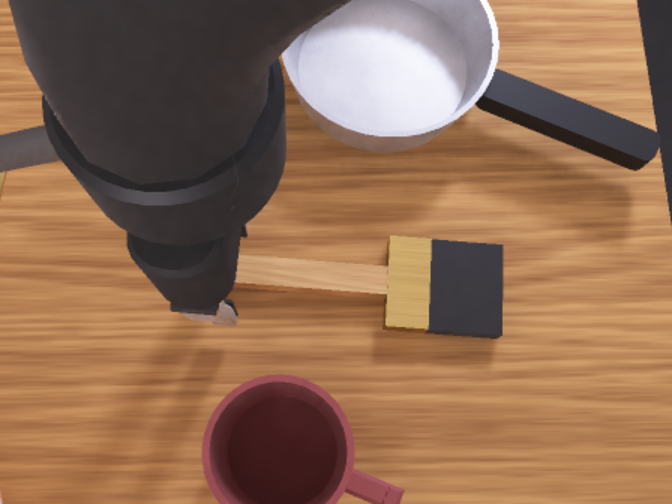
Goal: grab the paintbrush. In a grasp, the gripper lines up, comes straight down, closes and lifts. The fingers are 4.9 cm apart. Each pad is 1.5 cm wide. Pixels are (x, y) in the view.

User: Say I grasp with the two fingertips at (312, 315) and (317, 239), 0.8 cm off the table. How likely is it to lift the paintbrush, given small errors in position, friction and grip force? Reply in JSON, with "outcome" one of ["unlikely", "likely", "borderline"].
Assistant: {"outcome": "likely"}
